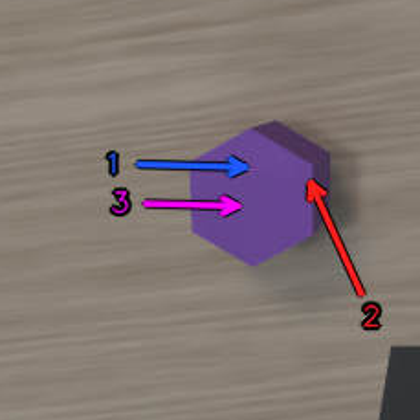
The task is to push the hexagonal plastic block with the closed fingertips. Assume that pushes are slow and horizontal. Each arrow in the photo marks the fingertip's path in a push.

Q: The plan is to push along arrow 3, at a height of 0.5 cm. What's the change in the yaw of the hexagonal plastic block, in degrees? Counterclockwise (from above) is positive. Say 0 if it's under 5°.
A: 23
